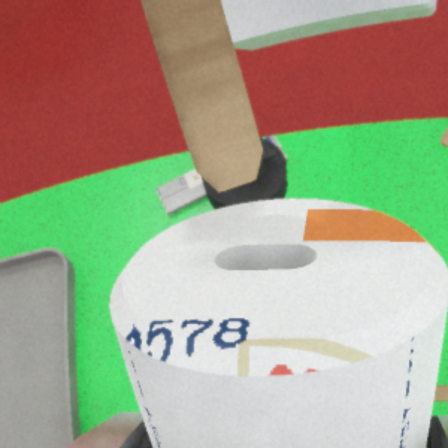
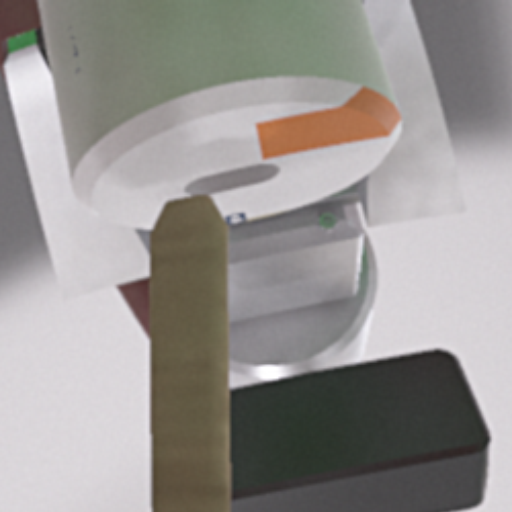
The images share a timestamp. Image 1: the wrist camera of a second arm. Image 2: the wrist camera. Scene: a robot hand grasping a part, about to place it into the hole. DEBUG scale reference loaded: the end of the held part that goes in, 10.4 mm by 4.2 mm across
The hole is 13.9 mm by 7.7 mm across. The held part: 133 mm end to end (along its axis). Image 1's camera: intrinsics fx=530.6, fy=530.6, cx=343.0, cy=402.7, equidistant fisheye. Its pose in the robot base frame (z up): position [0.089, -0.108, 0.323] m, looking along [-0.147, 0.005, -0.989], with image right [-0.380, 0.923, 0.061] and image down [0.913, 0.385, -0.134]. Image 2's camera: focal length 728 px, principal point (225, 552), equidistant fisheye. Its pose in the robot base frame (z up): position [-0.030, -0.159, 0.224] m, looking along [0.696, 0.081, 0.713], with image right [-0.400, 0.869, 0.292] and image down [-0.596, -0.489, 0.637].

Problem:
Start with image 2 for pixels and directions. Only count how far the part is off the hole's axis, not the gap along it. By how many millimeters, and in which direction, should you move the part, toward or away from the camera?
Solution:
12 mm away from the camera

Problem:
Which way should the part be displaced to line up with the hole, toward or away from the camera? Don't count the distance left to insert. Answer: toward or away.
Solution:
away

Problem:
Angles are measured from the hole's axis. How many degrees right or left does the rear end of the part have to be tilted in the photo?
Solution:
12° right.

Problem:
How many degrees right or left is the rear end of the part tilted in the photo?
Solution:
12° left.

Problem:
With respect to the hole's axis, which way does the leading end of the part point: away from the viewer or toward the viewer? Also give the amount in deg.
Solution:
0°

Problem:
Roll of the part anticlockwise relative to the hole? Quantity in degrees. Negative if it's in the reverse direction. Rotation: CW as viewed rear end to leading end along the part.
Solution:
19

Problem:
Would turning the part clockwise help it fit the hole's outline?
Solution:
Yes.
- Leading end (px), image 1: (237, 184)
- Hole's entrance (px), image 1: (265, 256)
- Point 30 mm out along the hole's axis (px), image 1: (251, 28)
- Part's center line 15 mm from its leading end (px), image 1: (208, 91)
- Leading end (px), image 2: (188, 200)
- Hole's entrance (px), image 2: (232, 180)
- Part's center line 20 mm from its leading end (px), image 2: (188, 356)
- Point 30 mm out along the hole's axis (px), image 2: (279, 381)
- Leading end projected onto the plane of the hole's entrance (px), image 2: (178, 156)
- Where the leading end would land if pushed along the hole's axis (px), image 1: (240, 221)

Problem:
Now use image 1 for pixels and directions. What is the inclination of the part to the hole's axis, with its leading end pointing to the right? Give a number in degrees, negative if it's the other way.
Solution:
12

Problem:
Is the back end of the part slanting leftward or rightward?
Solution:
It slants leftward.
